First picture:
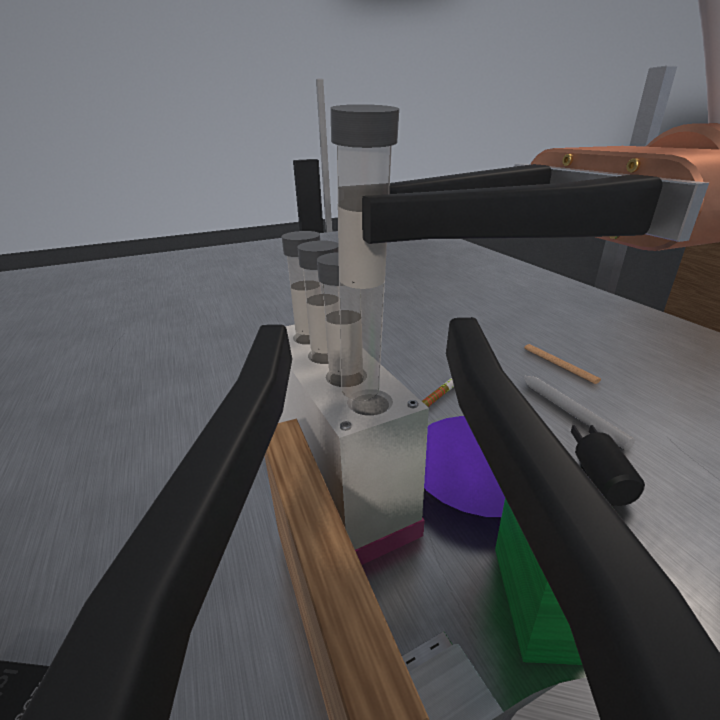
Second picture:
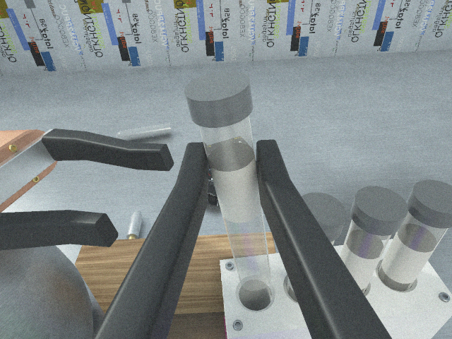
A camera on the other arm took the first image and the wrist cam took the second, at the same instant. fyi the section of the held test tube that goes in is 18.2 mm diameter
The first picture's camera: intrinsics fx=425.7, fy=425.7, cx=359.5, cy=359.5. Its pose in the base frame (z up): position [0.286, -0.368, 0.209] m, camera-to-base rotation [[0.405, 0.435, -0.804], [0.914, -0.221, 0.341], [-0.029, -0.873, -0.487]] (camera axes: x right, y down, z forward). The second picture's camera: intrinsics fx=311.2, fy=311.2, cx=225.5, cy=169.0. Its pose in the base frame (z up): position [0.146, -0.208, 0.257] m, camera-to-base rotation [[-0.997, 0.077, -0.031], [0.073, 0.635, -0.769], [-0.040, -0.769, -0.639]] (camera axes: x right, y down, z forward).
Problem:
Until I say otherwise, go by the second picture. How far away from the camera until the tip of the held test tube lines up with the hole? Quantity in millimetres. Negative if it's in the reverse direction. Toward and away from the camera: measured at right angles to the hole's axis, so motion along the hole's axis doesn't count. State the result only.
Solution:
-4.8

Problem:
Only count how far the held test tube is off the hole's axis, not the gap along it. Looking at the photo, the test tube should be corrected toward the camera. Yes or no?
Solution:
Yes

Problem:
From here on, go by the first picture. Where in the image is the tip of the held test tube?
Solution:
[360, 389]

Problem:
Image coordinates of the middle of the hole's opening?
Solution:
[369, 401]

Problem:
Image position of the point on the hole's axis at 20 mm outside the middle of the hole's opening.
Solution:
[369, 366]

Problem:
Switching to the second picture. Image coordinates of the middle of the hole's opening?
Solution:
[255, 292]

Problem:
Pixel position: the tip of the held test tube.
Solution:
[255, 277]

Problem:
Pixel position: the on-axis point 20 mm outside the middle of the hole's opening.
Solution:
[256, 273]

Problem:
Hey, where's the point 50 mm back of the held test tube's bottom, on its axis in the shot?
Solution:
[243, 217]

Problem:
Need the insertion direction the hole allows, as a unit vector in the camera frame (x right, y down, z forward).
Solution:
[0.04, 0.77, 0.64]

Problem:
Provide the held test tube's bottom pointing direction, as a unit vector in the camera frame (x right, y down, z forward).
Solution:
[0.17, 0.76, 0.63]

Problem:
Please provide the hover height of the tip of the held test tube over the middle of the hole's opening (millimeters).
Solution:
8.4 mm

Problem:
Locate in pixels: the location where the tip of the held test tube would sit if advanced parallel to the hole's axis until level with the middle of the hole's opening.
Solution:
[254, 284]

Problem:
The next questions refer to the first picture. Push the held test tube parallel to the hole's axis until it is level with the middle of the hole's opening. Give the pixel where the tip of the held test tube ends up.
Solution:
[360, 403]
